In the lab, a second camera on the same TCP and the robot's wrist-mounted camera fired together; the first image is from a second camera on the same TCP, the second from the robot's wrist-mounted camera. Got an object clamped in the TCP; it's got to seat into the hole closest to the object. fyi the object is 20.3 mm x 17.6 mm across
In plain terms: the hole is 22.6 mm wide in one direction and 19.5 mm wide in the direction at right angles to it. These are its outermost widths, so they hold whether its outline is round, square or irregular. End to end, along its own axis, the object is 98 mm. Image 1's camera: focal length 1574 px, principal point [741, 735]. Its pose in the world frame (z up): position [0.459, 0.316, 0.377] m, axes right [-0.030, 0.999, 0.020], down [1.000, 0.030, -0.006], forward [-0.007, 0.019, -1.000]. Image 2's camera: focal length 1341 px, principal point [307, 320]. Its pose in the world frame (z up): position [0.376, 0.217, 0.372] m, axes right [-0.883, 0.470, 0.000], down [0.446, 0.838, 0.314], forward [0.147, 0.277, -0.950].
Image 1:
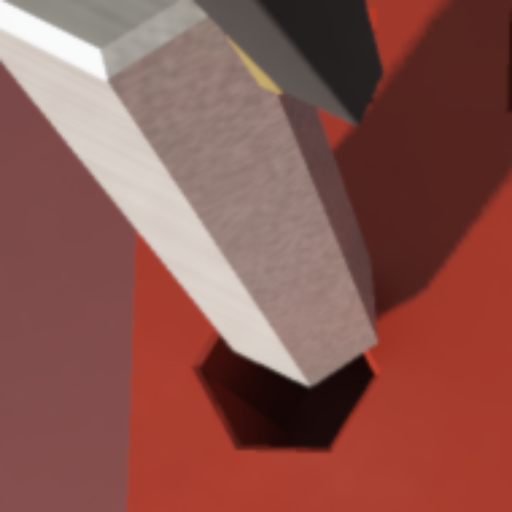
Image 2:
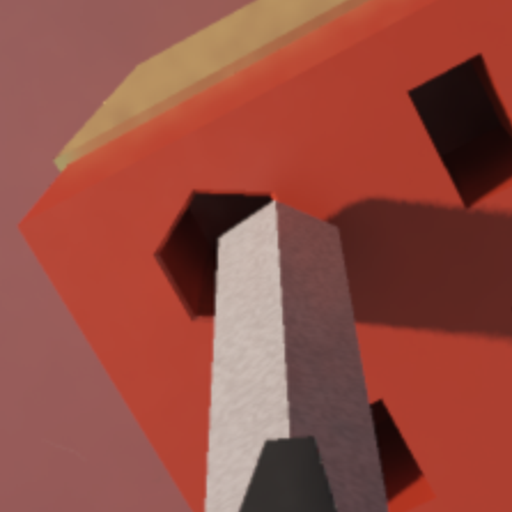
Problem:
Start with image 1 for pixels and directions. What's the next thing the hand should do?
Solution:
Tilt the object's rear end 6° to the left, pivoting on its tip. Turn it 23° anticlockwise, as seen from its rear end. Move the object 3.3 mm to the left and 6.9 mm toward the bottom of the picture. Then slide it straight in.
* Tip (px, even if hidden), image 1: [304, 308]
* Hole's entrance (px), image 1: [286, 370]
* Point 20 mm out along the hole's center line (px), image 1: [239, 328]
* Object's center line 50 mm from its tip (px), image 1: [228, 170]
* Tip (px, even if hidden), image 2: [281, 261]
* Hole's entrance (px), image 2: [232, 257]
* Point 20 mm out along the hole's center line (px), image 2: [224, 296]
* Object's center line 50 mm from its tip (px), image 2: [291, 423]
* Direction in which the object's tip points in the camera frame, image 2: [-0.04, -0.41, 0.91]
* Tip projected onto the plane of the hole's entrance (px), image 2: [281, 254]
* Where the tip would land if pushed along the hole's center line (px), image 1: [312, 316]
